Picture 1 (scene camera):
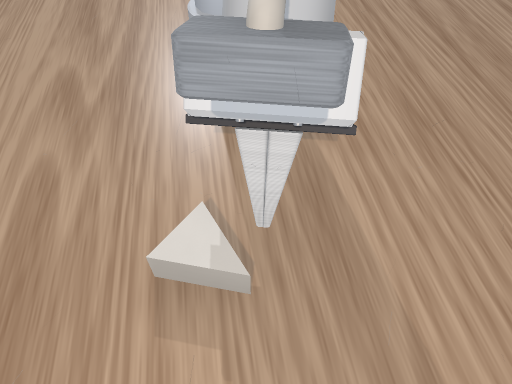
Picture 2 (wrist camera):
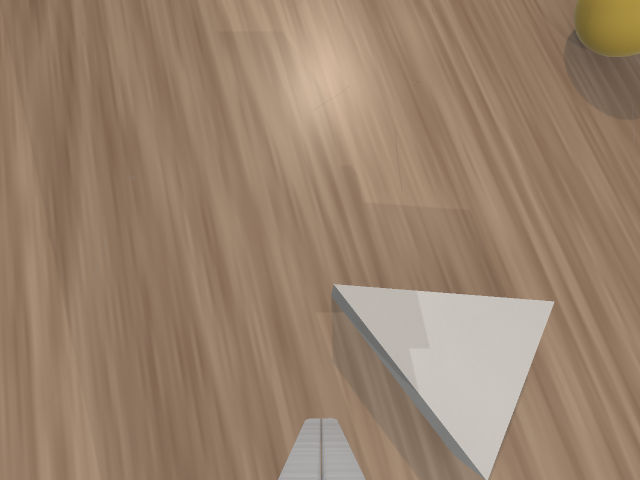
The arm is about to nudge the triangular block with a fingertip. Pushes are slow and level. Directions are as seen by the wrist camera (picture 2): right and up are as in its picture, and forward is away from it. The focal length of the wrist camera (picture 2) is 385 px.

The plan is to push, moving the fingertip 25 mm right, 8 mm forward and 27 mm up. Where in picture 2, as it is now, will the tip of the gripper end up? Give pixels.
(403, 326)

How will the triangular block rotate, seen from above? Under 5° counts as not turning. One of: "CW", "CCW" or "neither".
CW

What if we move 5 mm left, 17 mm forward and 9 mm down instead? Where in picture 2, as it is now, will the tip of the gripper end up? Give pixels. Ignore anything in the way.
(306, 426)

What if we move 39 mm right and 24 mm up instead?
(456, 341)

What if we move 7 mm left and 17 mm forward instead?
(300, 400)

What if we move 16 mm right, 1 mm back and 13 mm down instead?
(375, 471)
